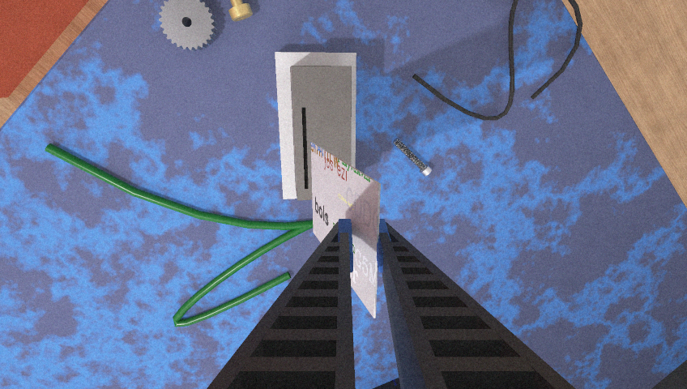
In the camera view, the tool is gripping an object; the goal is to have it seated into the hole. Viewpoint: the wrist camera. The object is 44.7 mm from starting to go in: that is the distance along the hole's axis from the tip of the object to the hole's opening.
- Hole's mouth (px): (305, 149)
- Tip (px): (312, 188)
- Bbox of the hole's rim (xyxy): [301, 107, 308, 188]
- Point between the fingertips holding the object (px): (361, 226)
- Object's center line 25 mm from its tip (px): (325, 202)
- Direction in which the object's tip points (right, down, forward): [-0.35, -0.30, 0.89]
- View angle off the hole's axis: 11°
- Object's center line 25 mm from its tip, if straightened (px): (316, 202)
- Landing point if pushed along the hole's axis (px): (307, 170)
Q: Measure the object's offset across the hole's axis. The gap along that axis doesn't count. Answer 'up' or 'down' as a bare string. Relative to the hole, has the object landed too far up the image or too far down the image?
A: down
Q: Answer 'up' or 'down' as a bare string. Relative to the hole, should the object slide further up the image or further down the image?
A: up
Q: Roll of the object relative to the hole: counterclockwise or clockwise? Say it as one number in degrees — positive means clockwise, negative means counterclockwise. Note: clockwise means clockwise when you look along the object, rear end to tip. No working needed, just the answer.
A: 0
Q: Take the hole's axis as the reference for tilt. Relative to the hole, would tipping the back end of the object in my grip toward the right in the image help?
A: No
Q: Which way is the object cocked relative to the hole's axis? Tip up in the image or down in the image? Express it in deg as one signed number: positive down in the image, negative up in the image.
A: 0
